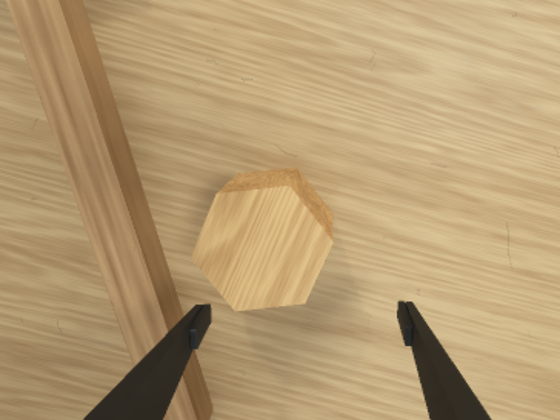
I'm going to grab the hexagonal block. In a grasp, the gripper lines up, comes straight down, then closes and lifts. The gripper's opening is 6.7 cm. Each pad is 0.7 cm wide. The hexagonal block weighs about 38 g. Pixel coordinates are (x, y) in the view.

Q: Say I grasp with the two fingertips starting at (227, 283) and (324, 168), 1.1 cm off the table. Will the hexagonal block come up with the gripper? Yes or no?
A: Yes
